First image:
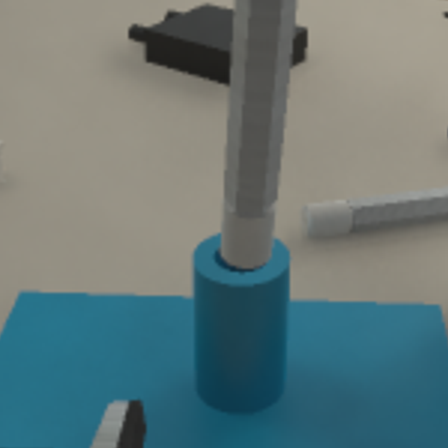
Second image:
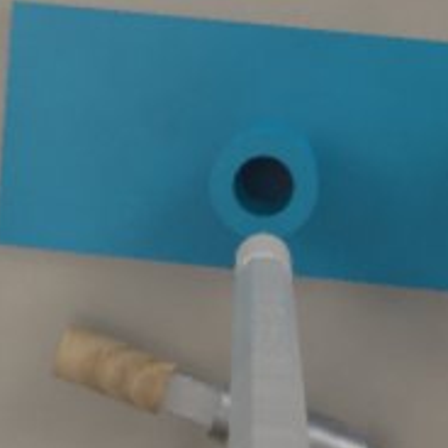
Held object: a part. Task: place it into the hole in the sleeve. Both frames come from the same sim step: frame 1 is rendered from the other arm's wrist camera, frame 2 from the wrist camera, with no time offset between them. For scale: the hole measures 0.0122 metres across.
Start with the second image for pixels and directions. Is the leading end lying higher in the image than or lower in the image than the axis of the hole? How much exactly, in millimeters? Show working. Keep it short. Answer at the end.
Leading end at (263,258), hole at (263,186)
Gap along the axis ≈ 9.2 mm
Pushed straight in, it lands at (264,252)
Its miss has a component of 65.6 px down in the image
Scale that way ≈ 5.05 px/mm
Offset = 65.6 / 5.05 = 13.0 mm
Final answer: lower, 13.0 mm
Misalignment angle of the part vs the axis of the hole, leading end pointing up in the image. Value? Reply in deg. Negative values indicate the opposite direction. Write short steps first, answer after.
Leading end at (263,258)
50 mm back along its center line: (265,351)
If it were straight, that would be at (250,308)
The difference has a component of 43.2 px down in the image
At about 6.5 px/mm, that's 43.2 / 6.5 = 6.6 mm
Its rear end leans asin(6.6 / 50) = 8° that way, so its leading end points up in the image
Final answer: +8
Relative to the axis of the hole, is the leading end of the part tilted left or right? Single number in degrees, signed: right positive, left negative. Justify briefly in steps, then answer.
Leading end at (263,258)
50 mm back along its center line: (265,351)
If it were straight, that would be at (250,308)
The difference has a component of 15.1 px right
At about 6.57 px/mm, that's 15.1 / 6.57 = 2.3 mm
Its rear end leans asin(2.3 / 50) = 3° that way, so its leading end points left
Final answer: -3
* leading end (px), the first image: (245,254)
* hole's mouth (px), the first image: (241,256)
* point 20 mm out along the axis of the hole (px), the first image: (242,176)
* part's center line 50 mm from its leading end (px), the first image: (263,32)
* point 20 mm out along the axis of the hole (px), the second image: (259,196)
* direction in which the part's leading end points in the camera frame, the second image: [0.02, -0.24, 0.97]
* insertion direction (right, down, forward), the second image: [0.06, -0.11, 0.99]
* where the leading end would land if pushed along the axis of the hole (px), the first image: (245,292)
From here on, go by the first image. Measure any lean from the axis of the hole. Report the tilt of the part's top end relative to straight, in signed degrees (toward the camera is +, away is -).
+8°
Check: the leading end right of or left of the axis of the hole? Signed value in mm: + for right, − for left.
+0.9
